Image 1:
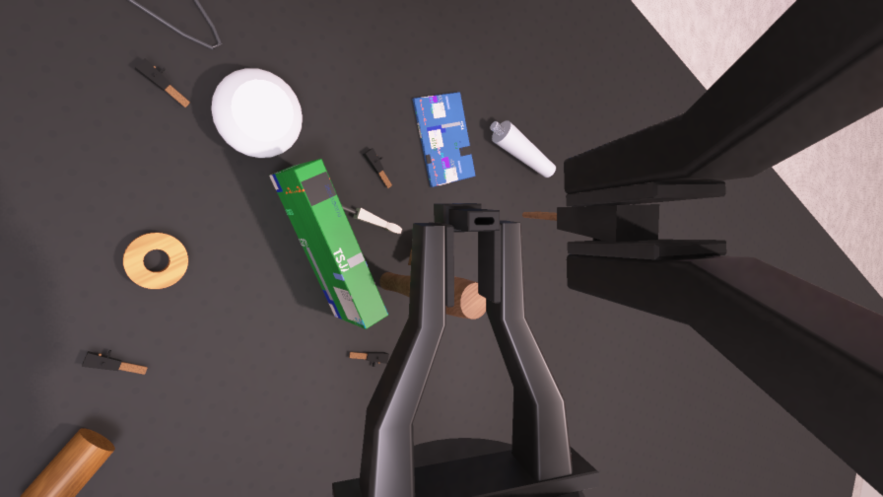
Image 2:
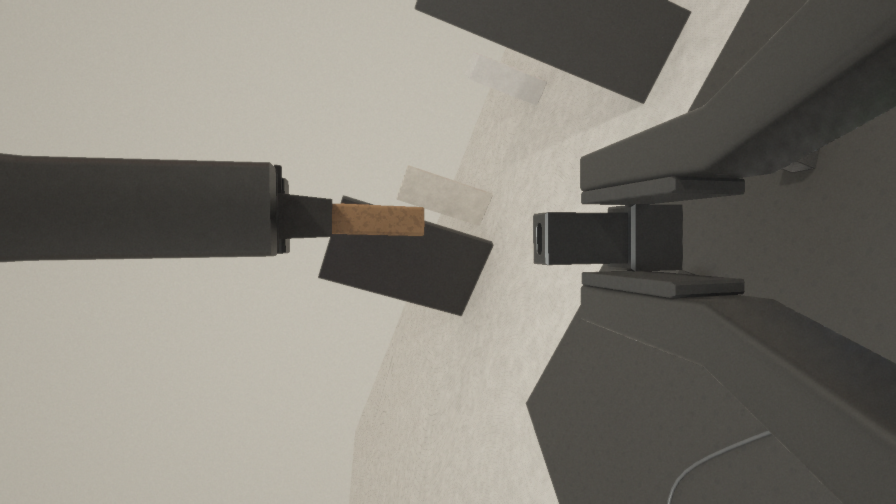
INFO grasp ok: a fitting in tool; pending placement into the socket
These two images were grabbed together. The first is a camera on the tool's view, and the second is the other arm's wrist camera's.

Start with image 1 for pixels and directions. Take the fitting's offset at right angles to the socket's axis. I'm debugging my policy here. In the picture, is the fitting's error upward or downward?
Upward
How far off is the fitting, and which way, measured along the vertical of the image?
3.0 mm toward the top
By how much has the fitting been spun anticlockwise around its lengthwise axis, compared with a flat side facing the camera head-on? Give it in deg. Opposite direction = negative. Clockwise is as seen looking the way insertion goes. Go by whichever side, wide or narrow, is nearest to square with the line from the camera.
+6
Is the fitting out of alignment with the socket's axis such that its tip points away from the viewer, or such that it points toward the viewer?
toward
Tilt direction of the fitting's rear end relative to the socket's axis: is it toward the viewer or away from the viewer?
away
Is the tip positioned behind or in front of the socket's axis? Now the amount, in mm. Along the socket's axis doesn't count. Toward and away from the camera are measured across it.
behind, 2.9 mm
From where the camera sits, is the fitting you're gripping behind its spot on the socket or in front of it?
Behind
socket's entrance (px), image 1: (484, 221)
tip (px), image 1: (531, 214)
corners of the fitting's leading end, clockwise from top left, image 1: (521, 212), (540, 211), (540, 217), (521, 217)
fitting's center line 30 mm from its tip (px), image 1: (612, 221)
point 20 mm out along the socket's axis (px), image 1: (516, 225)
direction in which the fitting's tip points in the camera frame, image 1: [-0.33, -0.11, 0.94]
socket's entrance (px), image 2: (539, 238)
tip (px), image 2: (423, 221)
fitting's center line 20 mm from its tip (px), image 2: (307, 217)
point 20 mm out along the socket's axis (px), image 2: (435, 239)
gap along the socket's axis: 21.4 mm
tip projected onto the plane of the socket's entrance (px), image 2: (532, 221)
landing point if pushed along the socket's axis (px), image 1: (495, 211)
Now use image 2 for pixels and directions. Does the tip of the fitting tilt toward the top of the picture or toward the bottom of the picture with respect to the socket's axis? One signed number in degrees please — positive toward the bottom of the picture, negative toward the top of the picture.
+2
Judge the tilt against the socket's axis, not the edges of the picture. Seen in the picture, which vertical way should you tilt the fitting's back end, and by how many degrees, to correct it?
Down, 2°
